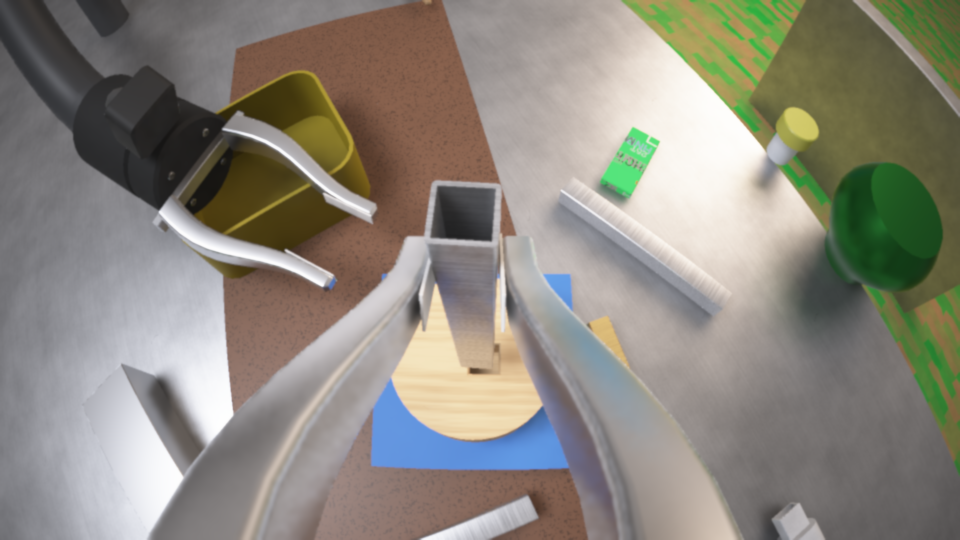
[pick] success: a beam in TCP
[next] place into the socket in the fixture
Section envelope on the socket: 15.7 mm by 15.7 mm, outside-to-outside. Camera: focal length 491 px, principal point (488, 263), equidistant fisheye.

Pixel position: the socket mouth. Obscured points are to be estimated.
(484, 359)

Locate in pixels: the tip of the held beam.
(477, 351)

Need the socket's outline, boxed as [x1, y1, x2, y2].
[468, 344, 499, 374]

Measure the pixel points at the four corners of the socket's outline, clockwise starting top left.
(468, 344), (499, 344), (499, 374), (468, 373)

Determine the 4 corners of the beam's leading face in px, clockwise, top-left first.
(462, 335), (494, 337), (492, 369), (459, 366)

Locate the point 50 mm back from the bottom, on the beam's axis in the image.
(474, 321)

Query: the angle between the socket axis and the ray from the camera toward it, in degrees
12°

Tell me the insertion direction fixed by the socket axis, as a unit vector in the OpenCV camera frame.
[0.00, 0.39, 0.92]

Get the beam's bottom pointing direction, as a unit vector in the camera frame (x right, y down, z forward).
[0.00, 0.39, 0.92]

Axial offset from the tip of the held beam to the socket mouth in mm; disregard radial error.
Hard to tell when looking along the axis: about 19 to 45 mm. A side view would help.

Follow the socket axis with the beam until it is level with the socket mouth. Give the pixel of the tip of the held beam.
(478, 363)

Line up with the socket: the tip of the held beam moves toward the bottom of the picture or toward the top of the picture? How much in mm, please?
Up, 2.5 mm

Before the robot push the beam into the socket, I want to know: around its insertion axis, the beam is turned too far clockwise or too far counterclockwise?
Too far clockwise

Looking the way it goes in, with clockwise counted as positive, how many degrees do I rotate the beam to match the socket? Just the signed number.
-4

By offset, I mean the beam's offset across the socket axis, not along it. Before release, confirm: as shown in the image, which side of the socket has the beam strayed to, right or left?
Left

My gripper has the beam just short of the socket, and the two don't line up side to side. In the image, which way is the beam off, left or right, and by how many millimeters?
Left, 2.8 mm

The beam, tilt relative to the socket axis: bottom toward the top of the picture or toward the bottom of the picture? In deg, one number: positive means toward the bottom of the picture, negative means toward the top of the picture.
0

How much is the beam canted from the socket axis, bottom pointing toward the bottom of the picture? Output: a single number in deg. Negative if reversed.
0

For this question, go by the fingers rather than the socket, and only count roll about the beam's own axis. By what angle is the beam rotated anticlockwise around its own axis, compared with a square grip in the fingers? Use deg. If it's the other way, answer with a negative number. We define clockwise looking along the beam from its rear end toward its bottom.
-4

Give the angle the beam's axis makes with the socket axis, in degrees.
0°
